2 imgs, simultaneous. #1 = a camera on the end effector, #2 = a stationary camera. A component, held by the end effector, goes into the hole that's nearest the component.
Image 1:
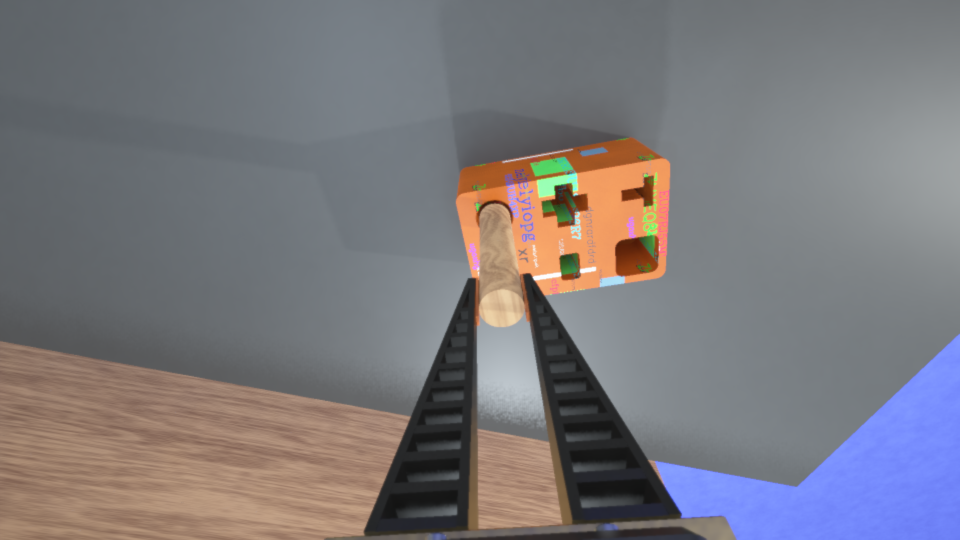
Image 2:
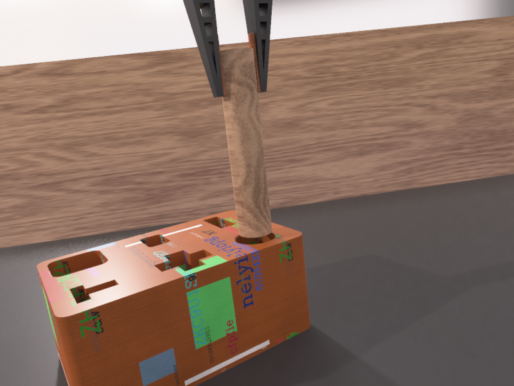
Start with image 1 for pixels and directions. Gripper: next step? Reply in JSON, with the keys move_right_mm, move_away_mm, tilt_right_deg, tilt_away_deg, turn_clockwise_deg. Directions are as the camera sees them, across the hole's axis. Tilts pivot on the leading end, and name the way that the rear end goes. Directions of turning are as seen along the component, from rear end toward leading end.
{"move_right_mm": -0.1, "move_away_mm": 1.0, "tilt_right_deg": 0, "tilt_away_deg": 0, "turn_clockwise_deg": 0}

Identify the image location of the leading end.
[494, 218]

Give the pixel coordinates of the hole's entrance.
[494, 217]

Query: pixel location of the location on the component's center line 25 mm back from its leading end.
[496, 234]

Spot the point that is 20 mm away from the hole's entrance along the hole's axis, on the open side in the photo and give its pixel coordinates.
[495, 230]

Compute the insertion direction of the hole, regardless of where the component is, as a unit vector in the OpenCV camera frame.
[0.00, -0.49, 0.87]

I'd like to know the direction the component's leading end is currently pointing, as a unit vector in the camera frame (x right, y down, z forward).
[0.00, -0.49, 0.87]

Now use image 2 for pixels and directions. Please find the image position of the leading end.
[255, 231]

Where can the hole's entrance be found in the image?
[255, 236]

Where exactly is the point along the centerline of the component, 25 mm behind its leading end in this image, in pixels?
[250, 190]

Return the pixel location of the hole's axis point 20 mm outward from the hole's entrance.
[251, 204]

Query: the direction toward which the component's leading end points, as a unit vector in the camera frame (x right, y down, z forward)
[0.11, 0.97, 0.22]

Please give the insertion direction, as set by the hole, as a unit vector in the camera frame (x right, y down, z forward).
[0.11, 0.97, 0.23]

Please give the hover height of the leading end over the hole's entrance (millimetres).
3.3

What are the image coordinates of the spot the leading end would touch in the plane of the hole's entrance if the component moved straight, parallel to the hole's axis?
[256, 237]

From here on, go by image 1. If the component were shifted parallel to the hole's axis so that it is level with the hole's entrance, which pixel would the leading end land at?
[494, 216]
